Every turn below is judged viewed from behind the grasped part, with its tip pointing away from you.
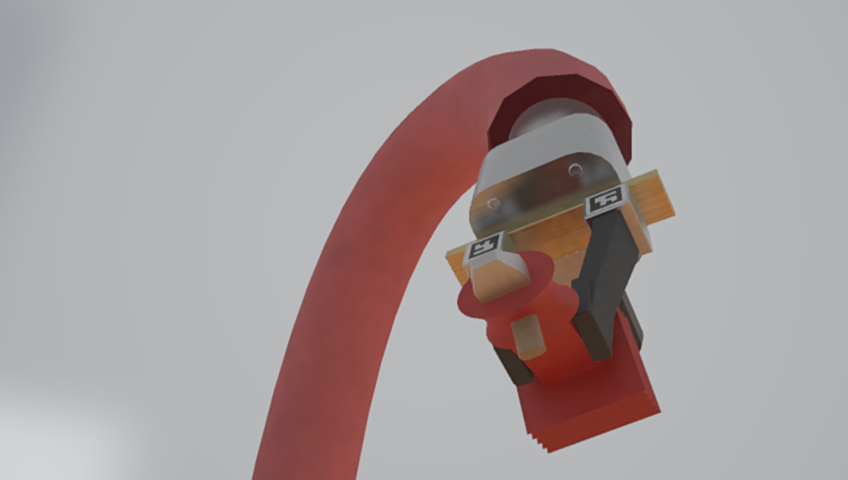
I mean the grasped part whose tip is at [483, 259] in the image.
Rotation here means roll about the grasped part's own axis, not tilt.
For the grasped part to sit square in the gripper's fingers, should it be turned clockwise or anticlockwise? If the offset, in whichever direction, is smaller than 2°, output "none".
Anticlockwise
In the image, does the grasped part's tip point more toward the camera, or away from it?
Toward
